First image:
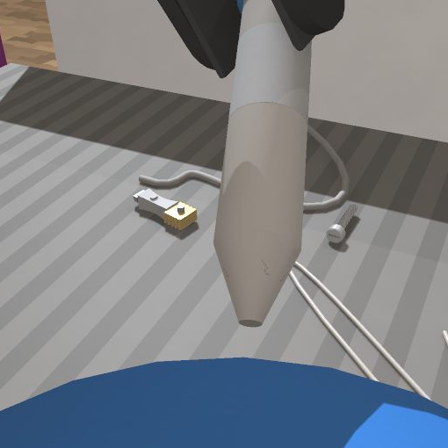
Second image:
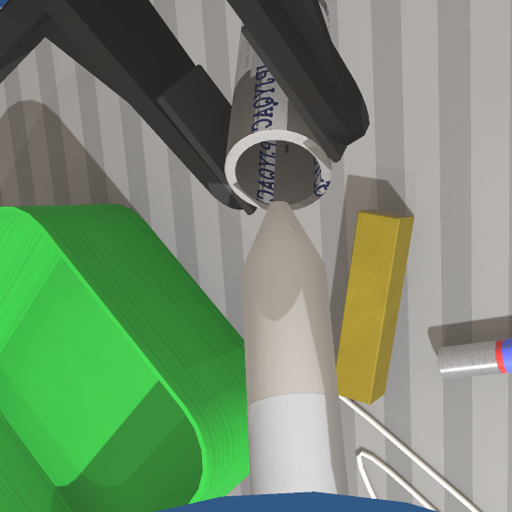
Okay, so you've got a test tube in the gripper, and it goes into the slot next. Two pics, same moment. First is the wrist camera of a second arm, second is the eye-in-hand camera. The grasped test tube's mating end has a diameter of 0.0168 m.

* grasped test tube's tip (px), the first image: (250, 323)
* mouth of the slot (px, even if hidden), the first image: (243, 365)
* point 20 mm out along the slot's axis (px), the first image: (246, 252)
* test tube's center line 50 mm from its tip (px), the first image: (269, 101)
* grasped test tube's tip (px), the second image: (279, 206)
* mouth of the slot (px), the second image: (278, 174)
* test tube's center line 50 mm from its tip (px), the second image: (296, 444)
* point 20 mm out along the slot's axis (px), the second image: (274, 246)
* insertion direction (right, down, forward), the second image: [-0.01, -0.83, 0.56]
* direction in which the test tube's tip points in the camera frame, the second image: [-0.09, -0.92, 0.37]
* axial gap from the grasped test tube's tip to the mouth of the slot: 7 mm
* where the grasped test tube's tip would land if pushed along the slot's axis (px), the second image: (280, 181)
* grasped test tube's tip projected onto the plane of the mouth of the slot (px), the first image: (249, 366)
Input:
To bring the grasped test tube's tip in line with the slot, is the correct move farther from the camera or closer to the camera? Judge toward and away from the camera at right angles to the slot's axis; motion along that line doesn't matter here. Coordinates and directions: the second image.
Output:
closer
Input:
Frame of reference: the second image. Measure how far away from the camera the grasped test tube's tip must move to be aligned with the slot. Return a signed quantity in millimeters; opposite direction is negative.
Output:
-2
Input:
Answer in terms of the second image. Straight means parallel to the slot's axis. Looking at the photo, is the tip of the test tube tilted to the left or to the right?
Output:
To the left.
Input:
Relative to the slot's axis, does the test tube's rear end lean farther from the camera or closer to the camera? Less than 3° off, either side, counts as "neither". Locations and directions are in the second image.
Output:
farther
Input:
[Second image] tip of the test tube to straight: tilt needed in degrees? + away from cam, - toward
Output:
+11°
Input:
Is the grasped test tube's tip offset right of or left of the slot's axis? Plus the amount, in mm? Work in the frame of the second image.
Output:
0 mm
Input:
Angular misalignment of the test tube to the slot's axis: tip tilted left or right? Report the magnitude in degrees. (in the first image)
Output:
left, 3°
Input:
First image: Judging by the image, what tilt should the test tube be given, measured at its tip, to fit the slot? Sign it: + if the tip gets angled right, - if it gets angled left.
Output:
3°
